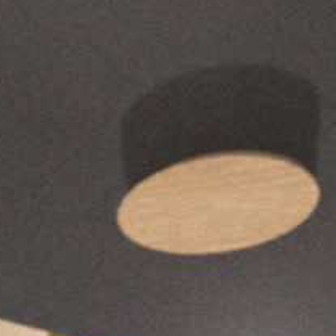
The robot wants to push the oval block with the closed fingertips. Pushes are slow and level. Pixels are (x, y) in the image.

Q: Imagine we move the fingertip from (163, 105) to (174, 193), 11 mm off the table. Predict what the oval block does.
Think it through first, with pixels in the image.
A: In the image, it goes mostly down.
The center of mass is at (216, 201).
The push's line passes left of the center of mass.
Pushing down, left of the center of mass, turns it counterclockwise.
Answer: It slides, and turns counterclockwise by about 20° (seen from above).
